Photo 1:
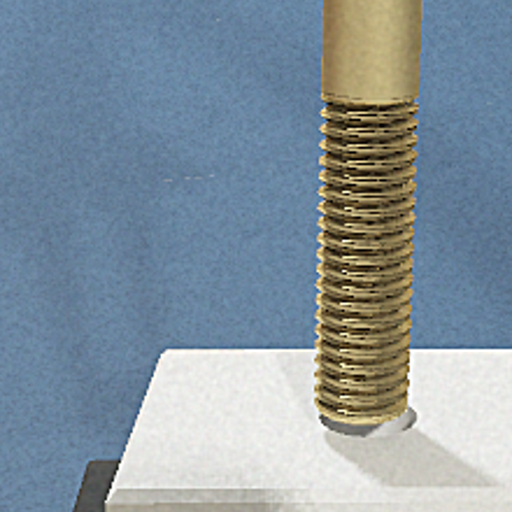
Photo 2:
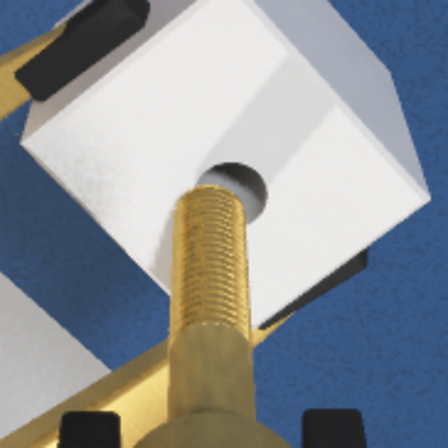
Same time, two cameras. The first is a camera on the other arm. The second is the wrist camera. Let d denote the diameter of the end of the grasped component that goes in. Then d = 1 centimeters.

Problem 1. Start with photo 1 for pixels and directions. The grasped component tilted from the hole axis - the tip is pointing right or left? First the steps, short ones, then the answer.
Tip at [361, 405]
30 mm back along its center line: [369, 118]
If it were straight, that would be at [360, 116]
The difference has a component of 8.8 px right
At about 10.09 px/mm, that's 8.8 / 10.09 = 0.9 mm
Its tail end leans asin(0.9 / 30) = 2° that way, so its tip points left
=> left

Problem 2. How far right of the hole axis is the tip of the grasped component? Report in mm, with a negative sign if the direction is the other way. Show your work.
Tip at [361, 405], hole at [368, 416]
Gap along the axis ≈ 2.5 mm
Pushed straight in, it lands at [361, 429]
Its miss has a component of 7.1 px left
Scale that way ≈ 9.65 px/mm
Offset = 7.1 / 9.65 = 0.7 mm
=> -0.7

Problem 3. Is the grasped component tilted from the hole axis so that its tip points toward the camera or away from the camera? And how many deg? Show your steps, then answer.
If it were straight, the grasped component would be seen about 67° from end-on
It's seen about 66° from end-on
Its tail end leans 67 - 66 = 1° toward the camera, so its tip points away from the camera
=> away, 1°

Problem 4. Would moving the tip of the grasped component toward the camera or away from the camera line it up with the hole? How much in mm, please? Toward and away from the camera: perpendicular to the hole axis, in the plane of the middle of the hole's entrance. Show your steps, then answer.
Photo 1: tip at [361, 405], hole at [368, 416]
Photo 2: tip at [209, 214], hole at [230, 195]
Let g be the gap along the axis, d the offset away from photo 1's camera, and s the offset to the right in photo 1
s ≈ -0.7 mm
In photo 1 it looks 1.0 mm out along the axis: 0.92 g + 0.39 d = 1.0
In photo 2 it looks -3.0 mm across the axis (right is positive): 0.79 d + 0.61 s = -3.0
Solving: g = 2.5 mm, d = -3.3 mm
=> away, 3.3 mm

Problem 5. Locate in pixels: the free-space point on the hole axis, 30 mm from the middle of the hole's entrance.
[367, 135]

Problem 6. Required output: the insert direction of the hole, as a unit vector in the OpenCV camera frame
[0.00, 0.99, 0.13]

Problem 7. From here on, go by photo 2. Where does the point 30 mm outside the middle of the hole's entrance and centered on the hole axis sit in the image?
[235, 312]

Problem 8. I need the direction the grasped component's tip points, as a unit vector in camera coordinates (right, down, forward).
[0.01, -0.36, 0.93]

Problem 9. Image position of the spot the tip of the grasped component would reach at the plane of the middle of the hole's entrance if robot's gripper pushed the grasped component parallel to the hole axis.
[209, 205]
